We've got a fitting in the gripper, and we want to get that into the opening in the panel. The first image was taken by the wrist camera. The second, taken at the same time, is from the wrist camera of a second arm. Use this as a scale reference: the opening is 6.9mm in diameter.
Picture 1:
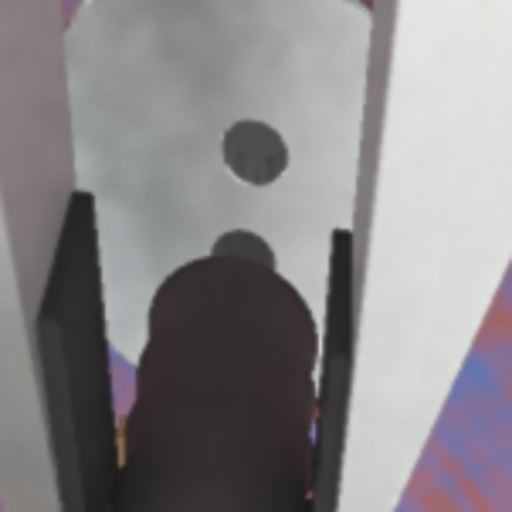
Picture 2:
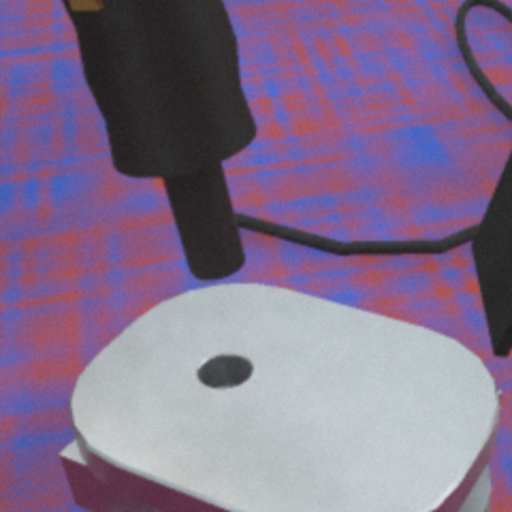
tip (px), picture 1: [243, 261]
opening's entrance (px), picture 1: [254, 154]
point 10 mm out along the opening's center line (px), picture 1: [248, 212]
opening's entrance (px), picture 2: [224, 370]
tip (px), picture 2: [218, 266]
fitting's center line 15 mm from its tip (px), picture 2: [183, 140]
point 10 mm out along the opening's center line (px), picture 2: [215, 305]
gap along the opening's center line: 16 mm
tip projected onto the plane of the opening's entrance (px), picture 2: [233, 373]
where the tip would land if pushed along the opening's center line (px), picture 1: [253, 167]

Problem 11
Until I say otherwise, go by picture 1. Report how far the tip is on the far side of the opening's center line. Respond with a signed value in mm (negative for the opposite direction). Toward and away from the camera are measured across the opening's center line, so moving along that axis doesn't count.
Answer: 1

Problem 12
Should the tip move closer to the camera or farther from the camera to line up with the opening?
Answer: closer

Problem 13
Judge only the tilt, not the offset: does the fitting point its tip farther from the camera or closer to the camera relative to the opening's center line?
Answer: farther

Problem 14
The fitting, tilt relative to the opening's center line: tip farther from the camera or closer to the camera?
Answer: farther

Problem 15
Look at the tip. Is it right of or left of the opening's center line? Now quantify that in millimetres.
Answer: 0 mm

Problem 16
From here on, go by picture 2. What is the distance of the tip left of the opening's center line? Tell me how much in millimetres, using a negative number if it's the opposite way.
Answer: -1

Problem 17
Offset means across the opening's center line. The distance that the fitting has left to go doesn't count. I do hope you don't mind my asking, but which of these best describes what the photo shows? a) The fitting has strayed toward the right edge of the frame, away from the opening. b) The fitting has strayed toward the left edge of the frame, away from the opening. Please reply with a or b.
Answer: a
